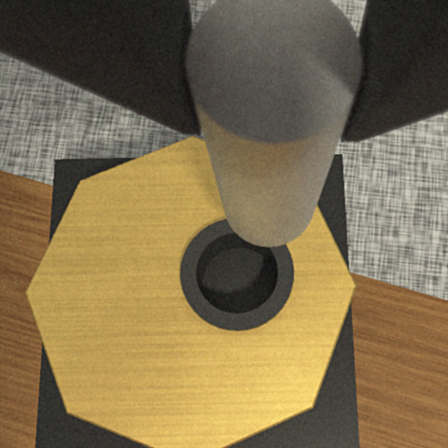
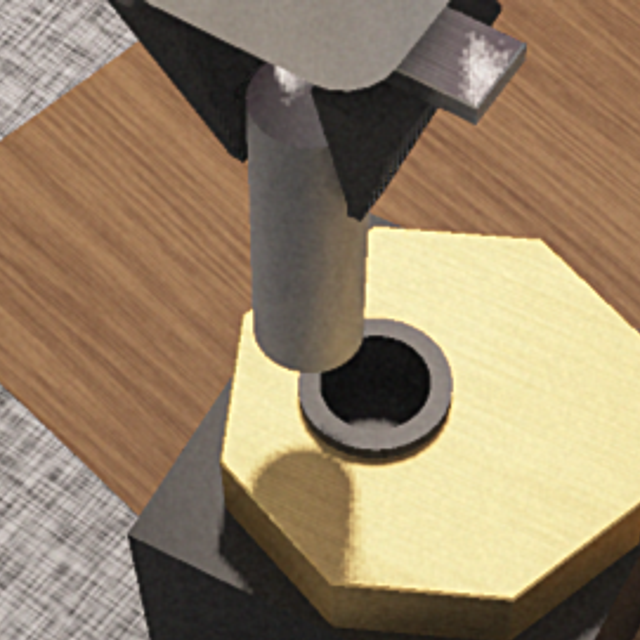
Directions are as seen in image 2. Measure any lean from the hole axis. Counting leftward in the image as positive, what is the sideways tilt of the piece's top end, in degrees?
-2°
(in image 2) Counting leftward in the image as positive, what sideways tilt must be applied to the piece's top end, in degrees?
2°
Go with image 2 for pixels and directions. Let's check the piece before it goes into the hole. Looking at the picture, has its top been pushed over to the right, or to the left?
Right
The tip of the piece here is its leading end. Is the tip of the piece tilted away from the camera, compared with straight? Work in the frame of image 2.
No
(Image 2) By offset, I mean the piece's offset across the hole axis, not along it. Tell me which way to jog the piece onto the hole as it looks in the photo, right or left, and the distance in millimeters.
Right, 17 millimeters
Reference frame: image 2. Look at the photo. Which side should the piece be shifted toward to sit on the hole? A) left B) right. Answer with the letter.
B
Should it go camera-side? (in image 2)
No.
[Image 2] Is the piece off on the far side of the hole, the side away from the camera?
No
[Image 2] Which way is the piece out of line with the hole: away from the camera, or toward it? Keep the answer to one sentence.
It is out of line toward the camera.
